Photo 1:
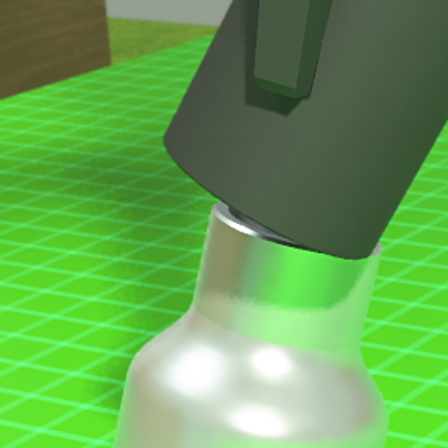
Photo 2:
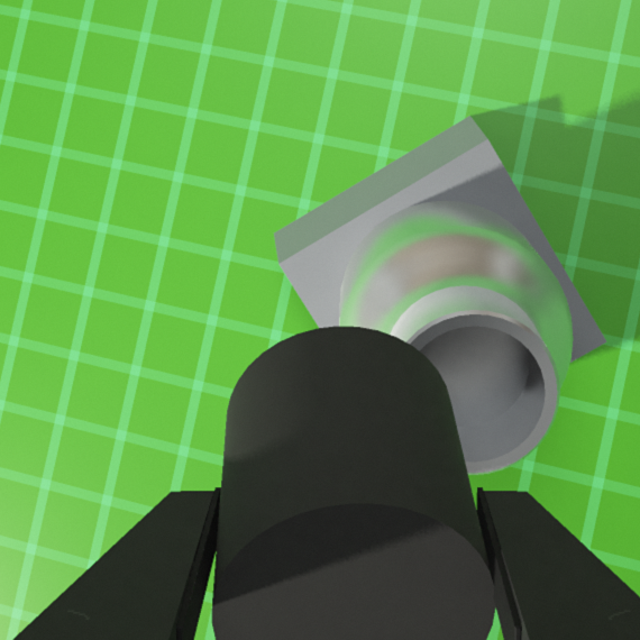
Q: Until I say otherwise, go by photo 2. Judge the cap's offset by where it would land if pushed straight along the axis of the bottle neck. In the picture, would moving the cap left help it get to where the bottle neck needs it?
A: No
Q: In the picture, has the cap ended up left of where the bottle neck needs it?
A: Yes
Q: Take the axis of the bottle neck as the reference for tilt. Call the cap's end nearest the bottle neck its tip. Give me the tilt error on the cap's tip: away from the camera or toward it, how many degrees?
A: Toward the camera, 16°
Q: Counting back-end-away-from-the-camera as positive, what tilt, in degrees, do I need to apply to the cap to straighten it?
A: -16 degrees
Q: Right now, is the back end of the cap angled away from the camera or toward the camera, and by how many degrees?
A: Away from the camera, 16 degrees
